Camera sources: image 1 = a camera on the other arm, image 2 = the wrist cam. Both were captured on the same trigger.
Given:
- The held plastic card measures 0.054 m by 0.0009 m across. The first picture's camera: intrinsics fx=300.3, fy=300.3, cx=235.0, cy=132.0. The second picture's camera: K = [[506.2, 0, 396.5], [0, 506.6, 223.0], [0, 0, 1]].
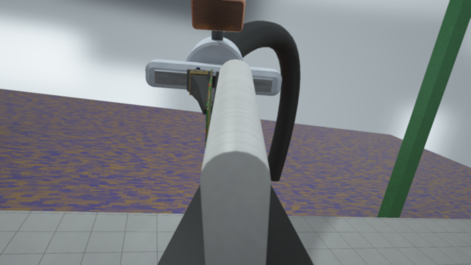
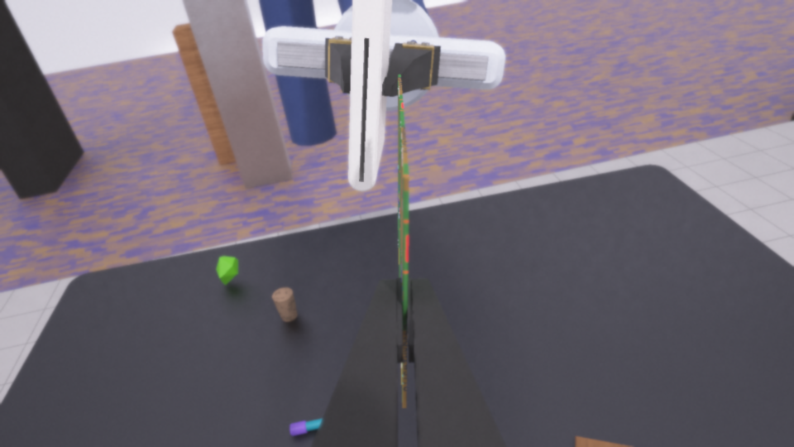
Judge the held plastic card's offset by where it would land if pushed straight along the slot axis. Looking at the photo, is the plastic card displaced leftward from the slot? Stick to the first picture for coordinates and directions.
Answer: Yes
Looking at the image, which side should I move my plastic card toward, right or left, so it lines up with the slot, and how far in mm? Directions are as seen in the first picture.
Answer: Right, 14 mm
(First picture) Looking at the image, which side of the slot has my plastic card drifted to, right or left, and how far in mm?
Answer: Left, 14 mm
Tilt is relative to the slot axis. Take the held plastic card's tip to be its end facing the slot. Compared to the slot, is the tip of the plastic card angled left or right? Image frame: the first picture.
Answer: Right.
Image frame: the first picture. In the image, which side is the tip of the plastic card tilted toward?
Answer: Right
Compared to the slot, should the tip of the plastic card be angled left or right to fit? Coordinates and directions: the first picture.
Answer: Left.
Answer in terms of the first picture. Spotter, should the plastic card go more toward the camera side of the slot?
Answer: Yes
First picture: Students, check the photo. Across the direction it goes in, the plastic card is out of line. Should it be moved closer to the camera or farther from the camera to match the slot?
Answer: Closer
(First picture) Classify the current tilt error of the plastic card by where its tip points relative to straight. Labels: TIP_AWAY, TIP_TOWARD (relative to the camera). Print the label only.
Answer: TIP_TOWARD
